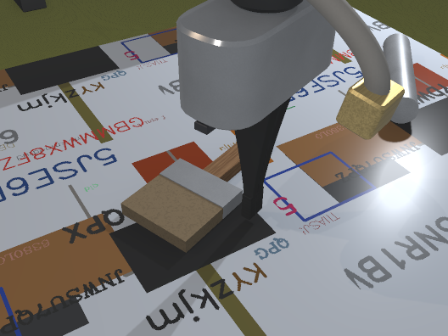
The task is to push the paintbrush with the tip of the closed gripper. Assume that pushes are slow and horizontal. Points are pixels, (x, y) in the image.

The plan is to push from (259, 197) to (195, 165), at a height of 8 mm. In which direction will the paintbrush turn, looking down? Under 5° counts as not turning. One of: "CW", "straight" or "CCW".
CCW
